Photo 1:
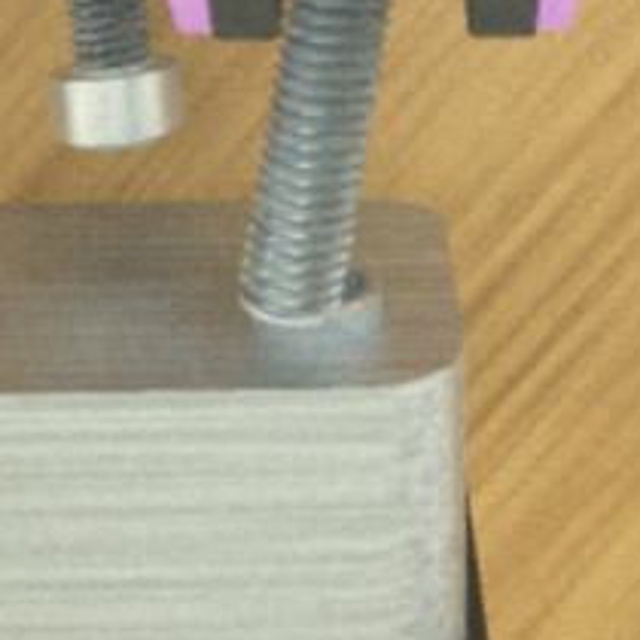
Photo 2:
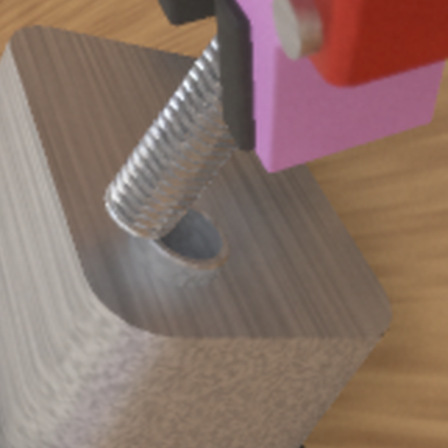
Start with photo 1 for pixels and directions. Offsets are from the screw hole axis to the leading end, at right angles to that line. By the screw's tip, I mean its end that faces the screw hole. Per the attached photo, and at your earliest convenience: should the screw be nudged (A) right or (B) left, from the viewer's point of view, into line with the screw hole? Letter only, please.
A
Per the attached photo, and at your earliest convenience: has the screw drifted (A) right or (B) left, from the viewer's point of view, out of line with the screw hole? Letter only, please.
B
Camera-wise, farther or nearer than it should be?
Nearer
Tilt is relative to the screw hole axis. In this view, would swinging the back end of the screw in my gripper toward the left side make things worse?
No
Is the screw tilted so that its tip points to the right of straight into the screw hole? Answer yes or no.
no
